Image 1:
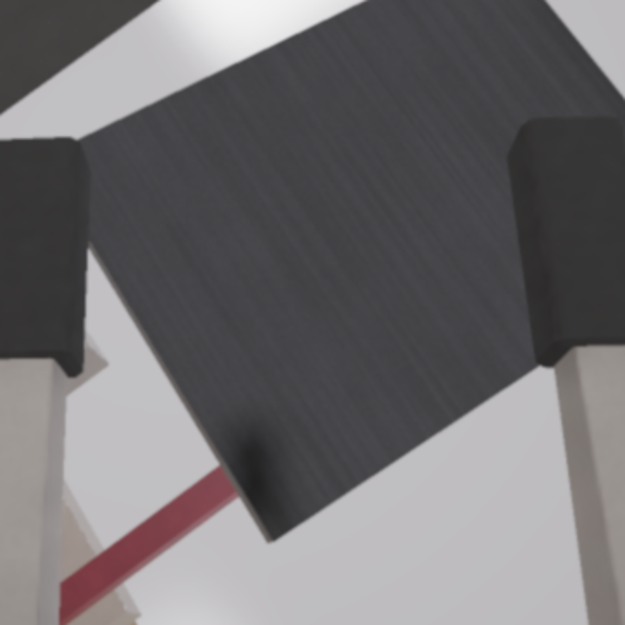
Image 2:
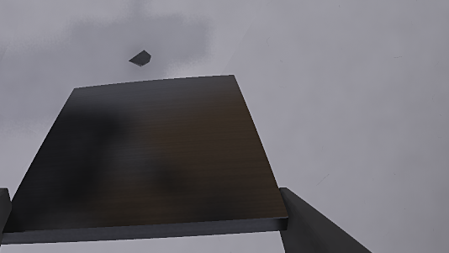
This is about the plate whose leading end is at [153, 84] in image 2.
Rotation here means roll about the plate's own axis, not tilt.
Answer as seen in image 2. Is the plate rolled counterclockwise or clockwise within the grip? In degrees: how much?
counterclockwise, 6 degrees

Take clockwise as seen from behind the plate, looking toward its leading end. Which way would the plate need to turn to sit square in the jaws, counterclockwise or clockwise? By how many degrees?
clockwise, 6 degrees

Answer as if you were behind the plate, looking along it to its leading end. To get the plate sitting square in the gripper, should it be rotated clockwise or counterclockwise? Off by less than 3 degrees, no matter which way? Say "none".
clockwise

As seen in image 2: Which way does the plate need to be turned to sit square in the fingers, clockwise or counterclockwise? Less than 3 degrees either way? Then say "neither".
clockwise

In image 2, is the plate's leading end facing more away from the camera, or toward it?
away
